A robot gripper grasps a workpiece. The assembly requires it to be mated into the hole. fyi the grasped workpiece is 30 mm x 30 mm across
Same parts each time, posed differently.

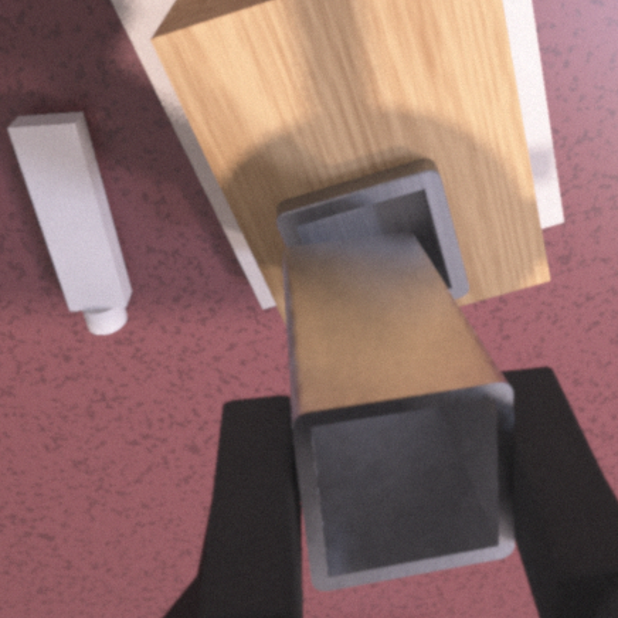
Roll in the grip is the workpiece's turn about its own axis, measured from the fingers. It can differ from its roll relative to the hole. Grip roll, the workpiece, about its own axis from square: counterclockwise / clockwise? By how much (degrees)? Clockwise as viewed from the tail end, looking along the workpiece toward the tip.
0°
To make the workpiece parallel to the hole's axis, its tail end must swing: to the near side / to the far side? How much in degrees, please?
Far side, 13°
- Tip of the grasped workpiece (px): [354, 300]
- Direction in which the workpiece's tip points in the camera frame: [-0.14, -0.26, 0.95]

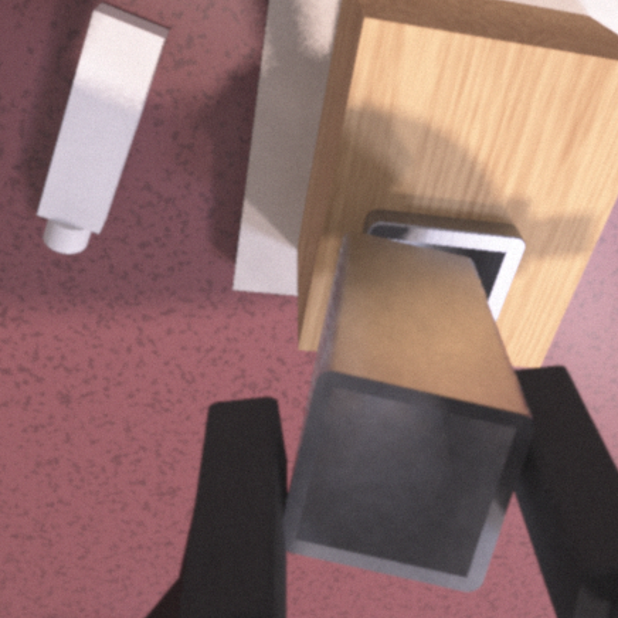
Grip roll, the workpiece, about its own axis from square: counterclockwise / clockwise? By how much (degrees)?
Clockwise, 17°
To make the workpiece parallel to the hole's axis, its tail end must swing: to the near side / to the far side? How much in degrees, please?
Far side, 17°
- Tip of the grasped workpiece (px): [394, 304]
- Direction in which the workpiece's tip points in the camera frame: [0.04, -0.23, 0.97]

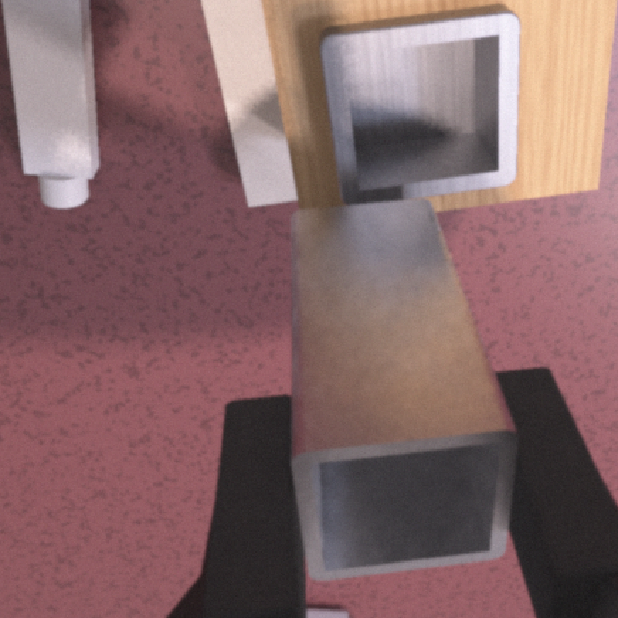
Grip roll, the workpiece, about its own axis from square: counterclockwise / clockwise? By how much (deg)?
0°
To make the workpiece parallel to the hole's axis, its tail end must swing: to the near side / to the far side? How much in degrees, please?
0°
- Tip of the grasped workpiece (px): [364, 261]
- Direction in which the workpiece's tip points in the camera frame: [-0.09, -0.49, 0.87]

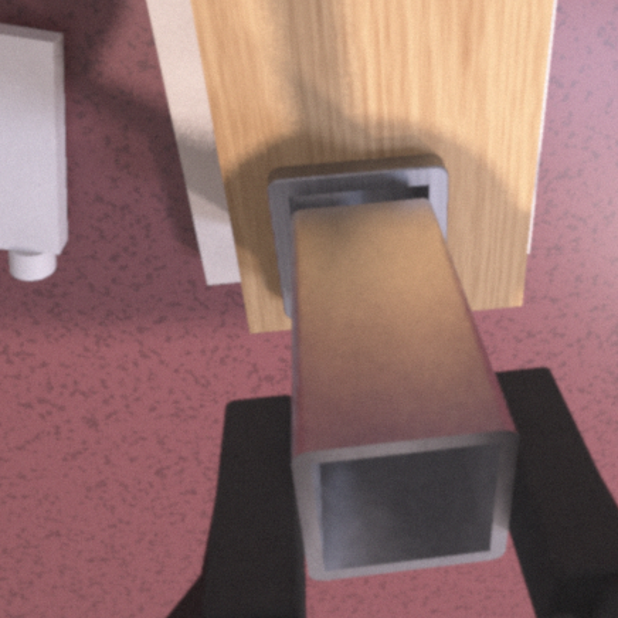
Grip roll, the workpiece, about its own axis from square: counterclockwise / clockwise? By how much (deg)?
0°
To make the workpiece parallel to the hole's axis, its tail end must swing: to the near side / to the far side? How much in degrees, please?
0°
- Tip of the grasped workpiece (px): [364, 261]
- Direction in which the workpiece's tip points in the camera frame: [-0.09, -0.49, 0.87]

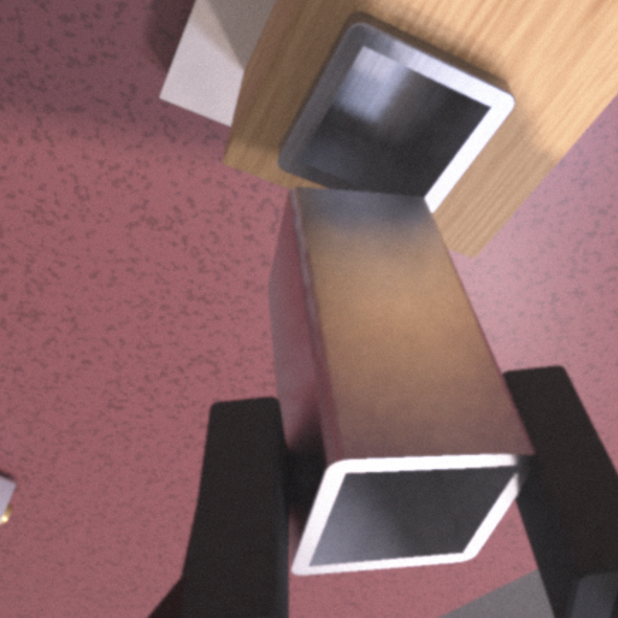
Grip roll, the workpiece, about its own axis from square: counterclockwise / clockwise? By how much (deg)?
Clockwise, 16°
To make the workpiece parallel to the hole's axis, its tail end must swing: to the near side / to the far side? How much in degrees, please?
0°
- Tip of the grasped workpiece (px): [345, 247]
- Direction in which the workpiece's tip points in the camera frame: [-0.17, -0.58, 0.80]

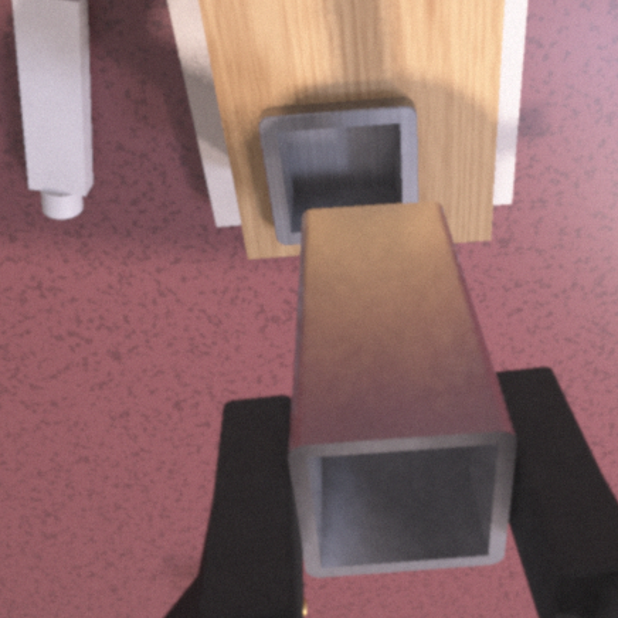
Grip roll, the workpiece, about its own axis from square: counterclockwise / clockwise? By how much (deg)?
0°
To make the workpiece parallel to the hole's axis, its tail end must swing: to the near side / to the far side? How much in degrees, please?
Far side, 2°
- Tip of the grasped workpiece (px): [374, 263]
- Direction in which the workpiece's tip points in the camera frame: [-0.04, -0.48, 0.88]

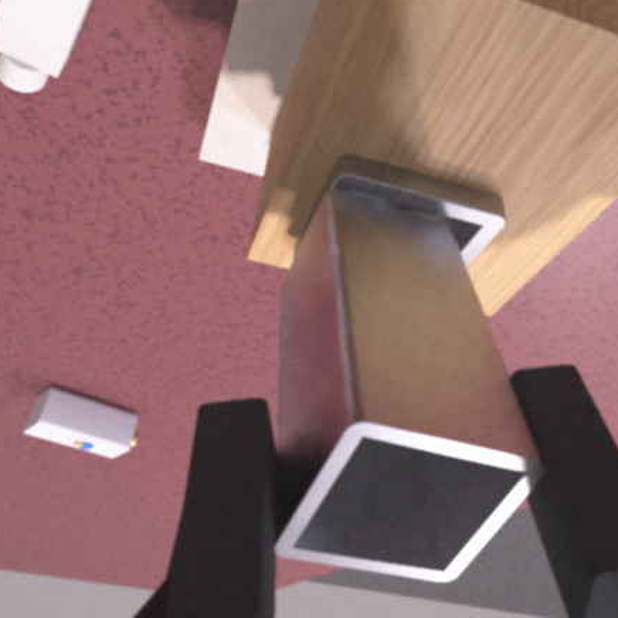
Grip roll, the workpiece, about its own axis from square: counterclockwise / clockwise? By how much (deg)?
Clockwise, 27°
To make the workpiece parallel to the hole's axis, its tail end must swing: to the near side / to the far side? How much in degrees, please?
Far side, 18°
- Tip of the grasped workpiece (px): [365, 261]
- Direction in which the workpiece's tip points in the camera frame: [-0.09, -0.49, 0.87]
